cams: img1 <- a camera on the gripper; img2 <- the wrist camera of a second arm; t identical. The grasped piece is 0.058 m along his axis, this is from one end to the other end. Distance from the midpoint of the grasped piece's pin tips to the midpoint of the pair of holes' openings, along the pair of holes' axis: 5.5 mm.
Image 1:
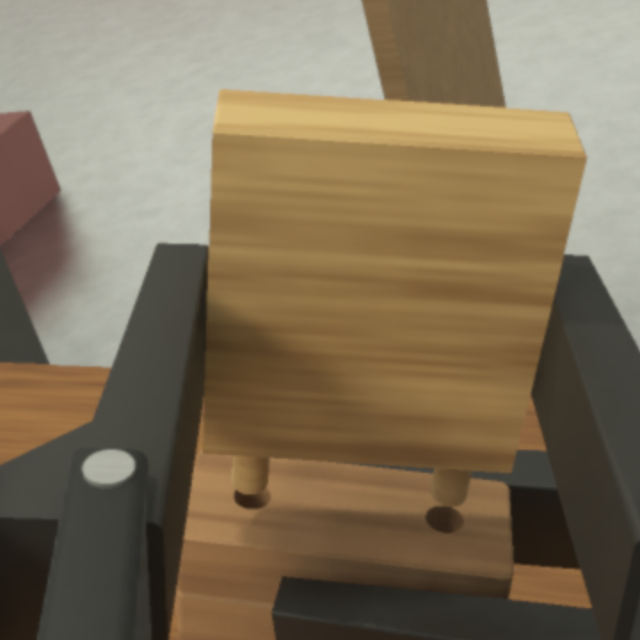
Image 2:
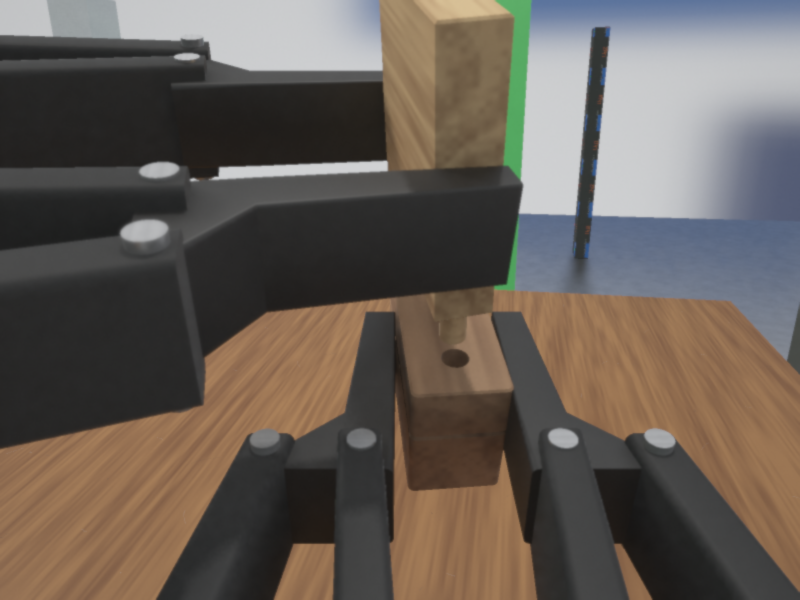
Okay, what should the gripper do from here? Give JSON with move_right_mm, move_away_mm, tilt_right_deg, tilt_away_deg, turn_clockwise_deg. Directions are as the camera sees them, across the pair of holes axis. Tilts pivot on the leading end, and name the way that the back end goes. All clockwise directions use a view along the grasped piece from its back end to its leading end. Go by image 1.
{"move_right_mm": 0.0, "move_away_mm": 2.3, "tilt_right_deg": -2, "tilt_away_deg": 3, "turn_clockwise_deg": 6}

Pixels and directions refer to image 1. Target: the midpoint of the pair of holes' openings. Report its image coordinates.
(347, 507)

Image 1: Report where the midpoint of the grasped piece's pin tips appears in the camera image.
(349, 490)

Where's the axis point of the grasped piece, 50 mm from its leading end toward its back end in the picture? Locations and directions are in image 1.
(389, 182)

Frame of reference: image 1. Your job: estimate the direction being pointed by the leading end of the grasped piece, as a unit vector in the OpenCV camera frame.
[-0.06, 0.83, 0.55]

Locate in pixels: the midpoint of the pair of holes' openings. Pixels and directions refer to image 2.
(444, 314)

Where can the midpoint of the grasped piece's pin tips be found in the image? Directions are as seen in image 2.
(434, 293)

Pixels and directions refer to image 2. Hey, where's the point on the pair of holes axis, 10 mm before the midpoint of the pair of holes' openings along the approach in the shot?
(447, 274)

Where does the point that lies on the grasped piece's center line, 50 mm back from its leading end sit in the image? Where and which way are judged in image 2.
(434, 38)

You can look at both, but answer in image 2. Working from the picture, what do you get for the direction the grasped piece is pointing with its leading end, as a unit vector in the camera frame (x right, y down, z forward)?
[0.03, 0.78, 0.62]

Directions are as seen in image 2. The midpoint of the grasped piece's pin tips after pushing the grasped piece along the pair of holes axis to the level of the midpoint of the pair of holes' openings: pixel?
(433, 314)

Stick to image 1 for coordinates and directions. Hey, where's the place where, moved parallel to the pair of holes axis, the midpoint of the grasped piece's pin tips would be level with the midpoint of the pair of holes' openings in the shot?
(346, 518)
